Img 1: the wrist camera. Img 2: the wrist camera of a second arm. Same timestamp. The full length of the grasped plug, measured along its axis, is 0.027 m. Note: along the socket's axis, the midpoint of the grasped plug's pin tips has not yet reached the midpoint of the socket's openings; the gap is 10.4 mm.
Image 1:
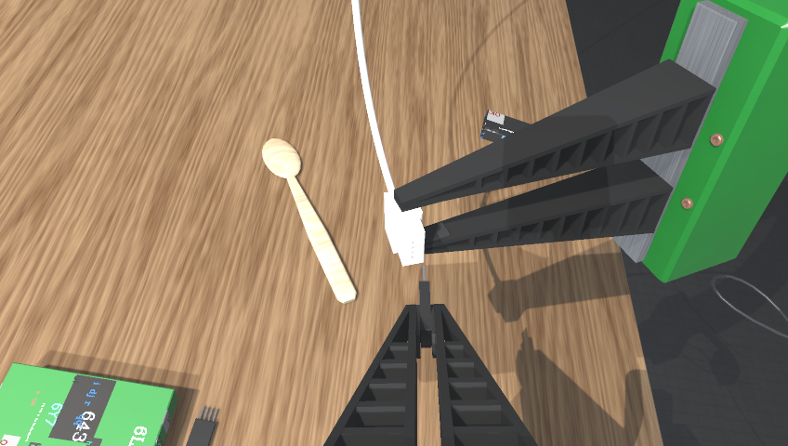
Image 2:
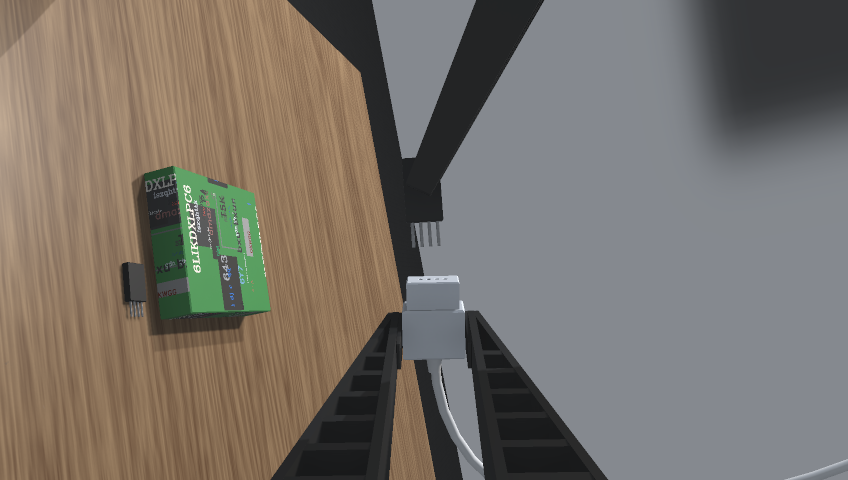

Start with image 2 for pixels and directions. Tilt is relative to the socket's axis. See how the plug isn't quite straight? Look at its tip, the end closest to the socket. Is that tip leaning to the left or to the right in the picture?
Right

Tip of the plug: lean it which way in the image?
Left

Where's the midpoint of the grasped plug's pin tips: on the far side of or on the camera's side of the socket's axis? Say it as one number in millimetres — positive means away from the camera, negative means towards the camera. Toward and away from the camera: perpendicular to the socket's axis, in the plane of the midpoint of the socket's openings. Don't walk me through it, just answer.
-1

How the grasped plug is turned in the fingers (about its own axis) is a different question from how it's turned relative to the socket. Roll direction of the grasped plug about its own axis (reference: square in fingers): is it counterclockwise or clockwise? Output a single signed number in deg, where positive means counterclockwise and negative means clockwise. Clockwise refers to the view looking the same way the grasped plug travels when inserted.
0

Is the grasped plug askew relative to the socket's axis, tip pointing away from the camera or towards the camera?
Towards

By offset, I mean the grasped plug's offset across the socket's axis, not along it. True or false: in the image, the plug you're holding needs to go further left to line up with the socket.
False

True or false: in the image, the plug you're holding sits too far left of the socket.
True

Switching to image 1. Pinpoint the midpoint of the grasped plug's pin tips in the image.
(424, 273)

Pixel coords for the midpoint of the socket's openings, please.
(413, 250)

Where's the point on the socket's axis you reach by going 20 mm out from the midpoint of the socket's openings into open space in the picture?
(429, 291)

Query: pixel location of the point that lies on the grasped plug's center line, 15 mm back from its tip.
(425, 308)

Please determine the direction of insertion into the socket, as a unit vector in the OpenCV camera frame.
[-0.24, -0.67, 0.71]

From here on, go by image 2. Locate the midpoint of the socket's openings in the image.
(432, 279)

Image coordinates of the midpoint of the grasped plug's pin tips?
(426, 246)

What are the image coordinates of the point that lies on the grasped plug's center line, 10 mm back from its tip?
(424, 213)

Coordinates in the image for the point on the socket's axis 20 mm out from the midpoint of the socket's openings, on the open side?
(431, 214)

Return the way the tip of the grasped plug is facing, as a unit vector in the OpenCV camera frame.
[0.07, 1.00, -0.06]

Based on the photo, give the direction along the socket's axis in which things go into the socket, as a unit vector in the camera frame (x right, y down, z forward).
[0.02, 0.98, 0.19]

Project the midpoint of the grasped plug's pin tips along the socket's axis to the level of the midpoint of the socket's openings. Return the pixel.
(427, 280)

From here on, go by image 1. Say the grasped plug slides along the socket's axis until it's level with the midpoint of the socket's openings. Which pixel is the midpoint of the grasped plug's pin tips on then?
(416, 252)
